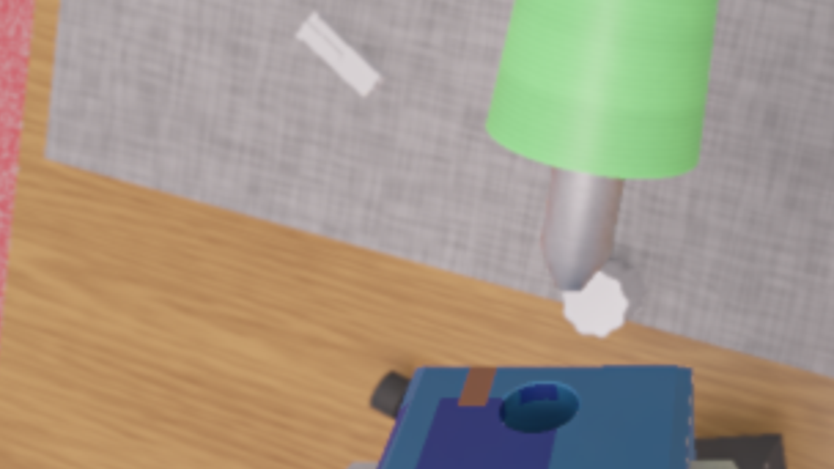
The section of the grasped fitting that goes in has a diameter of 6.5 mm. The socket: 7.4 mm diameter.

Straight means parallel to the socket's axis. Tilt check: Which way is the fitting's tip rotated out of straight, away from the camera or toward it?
The tip is rotated 8° toward the camera.
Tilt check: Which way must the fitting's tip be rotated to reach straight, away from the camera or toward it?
The tip must be rotated 8° away from the camera.
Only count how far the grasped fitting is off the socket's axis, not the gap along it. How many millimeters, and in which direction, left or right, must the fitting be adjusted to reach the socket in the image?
4 mm, left
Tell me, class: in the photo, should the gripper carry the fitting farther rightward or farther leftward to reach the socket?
It should carry it farther leftward.
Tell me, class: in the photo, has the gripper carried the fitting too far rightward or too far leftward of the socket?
It has carried it too far rightward.
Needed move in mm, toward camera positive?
2 mm
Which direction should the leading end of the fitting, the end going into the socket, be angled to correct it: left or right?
right
